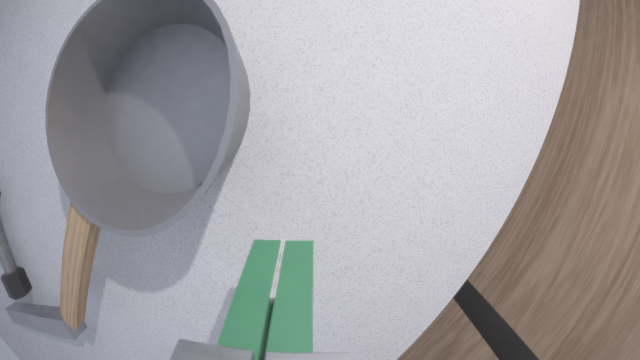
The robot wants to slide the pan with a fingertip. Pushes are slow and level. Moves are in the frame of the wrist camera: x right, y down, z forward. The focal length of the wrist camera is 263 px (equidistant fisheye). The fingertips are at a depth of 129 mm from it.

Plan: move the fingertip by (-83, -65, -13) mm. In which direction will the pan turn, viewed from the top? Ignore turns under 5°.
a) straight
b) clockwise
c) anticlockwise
a

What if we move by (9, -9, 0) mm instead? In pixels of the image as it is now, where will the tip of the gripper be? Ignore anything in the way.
(301, 238)
